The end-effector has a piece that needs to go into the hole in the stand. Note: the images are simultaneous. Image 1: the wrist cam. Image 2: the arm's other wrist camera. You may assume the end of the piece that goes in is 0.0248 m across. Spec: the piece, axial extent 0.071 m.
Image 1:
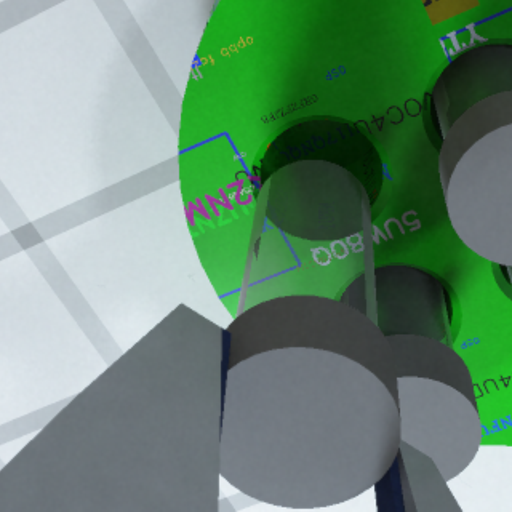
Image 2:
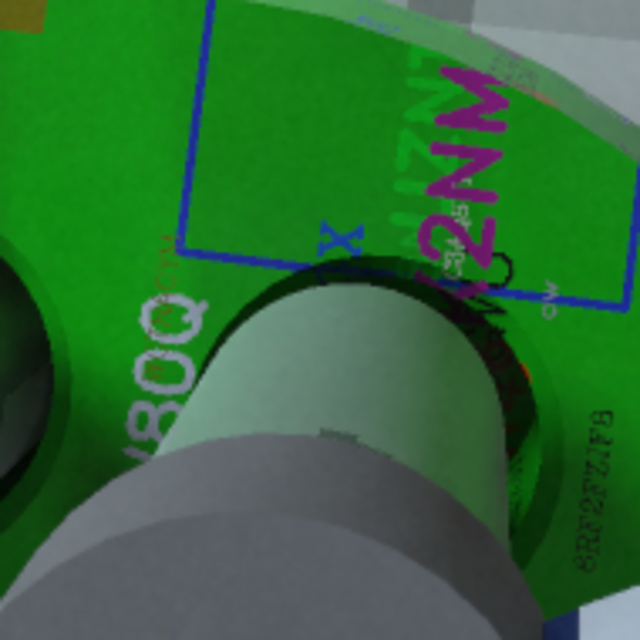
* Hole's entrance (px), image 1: (321, 180)
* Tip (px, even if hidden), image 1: (313, 209)
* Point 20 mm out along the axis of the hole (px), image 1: (320, 225)
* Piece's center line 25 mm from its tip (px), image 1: (309, 269)
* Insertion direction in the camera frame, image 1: [0.02, -0.42, 0.91]
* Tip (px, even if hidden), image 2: (347, 440)
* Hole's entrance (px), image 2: (373, 448)
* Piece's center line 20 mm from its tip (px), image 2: (328, 514)
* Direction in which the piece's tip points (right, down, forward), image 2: [-0.02, 0.05, 1.00]
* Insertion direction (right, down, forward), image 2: [0.02, 0.06, 1.00]
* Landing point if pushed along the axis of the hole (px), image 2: (359, 413)
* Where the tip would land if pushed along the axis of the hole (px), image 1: (313, 189)
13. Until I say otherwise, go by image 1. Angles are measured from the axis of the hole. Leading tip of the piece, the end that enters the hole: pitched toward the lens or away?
Away
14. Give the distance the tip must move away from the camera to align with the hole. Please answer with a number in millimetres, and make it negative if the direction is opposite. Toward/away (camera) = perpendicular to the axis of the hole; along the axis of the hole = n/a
-3
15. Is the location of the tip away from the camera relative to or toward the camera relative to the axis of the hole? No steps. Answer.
Away
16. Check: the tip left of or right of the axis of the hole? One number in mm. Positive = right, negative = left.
-2
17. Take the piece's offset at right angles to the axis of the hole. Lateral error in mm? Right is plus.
-2 mm
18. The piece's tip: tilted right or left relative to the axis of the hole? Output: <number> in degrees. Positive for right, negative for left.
1
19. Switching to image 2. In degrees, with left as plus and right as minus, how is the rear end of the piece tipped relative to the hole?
-2°
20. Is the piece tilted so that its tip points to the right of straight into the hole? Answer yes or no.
no
